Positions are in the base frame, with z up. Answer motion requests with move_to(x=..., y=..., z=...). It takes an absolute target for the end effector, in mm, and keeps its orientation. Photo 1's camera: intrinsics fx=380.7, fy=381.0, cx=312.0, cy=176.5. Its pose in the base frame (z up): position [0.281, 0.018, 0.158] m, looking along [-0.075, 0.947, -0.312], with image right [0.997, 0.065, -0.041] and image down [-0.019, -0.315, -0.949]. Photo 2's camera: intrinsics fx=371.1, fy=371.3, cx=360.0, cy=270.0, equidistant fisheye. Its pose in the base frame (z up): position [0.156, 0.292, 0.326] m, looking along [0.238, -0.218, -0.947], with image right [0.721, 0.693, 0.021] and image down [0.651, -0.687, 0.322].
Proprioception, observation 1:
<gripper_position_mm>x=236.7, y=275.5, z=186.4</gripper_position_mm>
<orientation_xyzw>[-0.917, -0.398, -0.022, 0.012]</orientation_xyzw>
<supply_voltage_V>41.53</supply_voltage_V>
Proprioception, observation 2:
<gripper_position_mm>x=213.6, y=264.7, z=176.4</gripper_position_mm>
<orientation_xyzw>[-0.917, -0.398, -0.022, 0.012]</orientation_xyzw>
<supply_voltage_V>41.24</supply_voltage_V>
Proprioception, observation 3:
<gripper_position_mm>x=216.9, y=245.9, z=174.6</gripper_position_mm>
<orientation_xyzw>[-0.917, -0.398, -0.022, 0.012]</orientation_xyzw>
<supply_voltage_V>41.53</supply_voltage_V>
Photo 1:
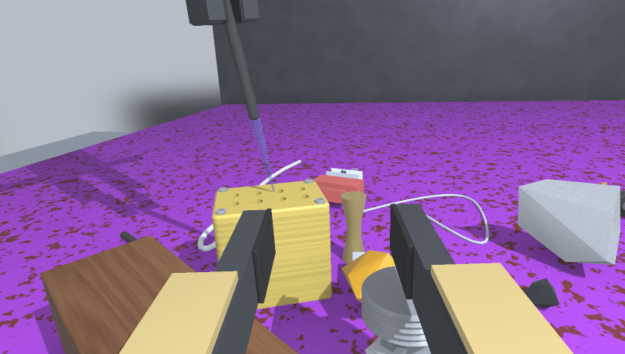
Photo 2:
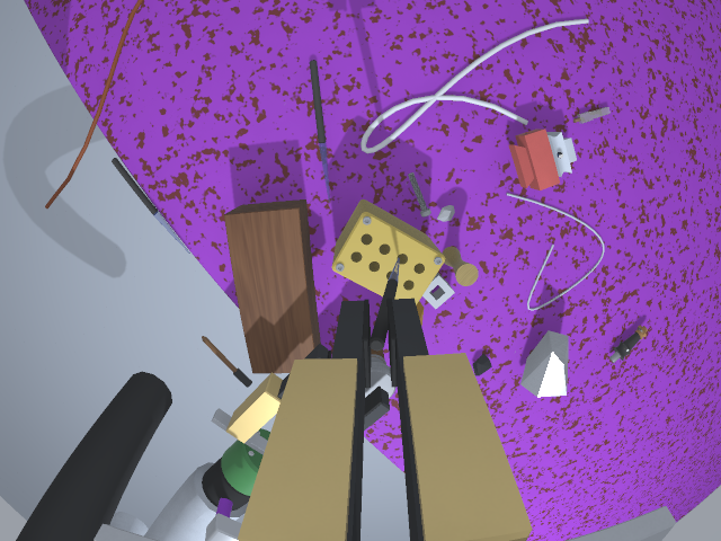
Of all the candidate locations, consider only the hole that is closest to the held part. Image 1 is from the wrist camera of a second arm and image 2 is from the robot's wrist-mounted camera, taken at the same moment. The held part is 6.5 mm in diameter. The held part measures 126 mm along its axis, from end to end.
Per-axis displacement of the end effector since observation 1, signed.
x=-19.8, y=-29.6, z=-11.8
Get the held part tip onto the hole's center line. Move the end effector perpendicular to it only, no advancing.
move_to(x=219.2, y=247.4, z=174.6)
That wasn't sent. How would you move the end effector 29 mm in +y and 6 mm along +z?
move_to(x=216.9, y=274.9, z=180.6)
